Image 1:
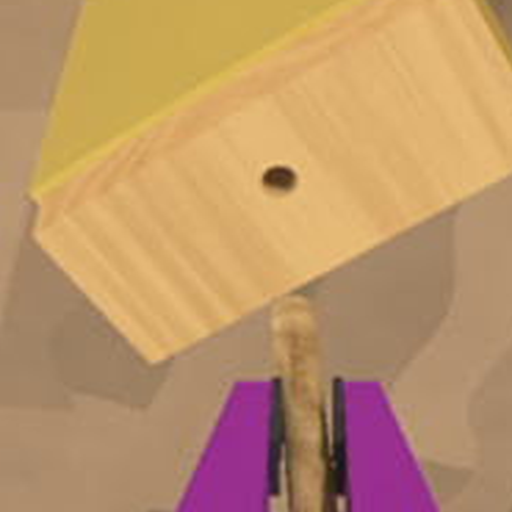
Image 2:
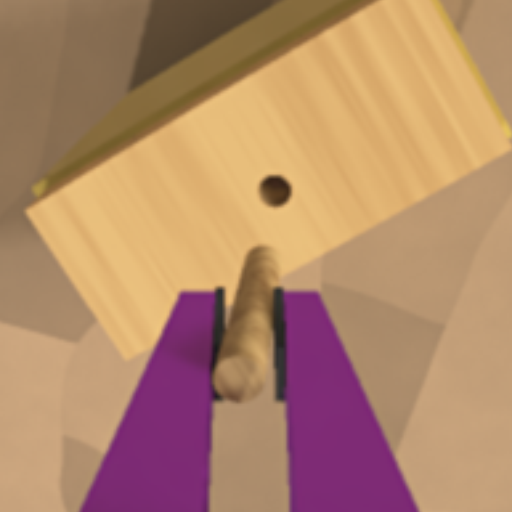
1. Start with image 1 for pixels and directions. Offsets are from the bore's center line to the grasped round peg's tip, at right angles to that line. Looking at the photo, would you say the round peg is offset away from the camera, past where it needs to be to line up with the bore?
No
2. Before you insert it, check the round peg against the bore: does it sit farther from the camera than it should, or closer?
Closer
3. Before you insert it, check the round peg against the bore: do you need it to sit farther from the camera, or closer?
Farther
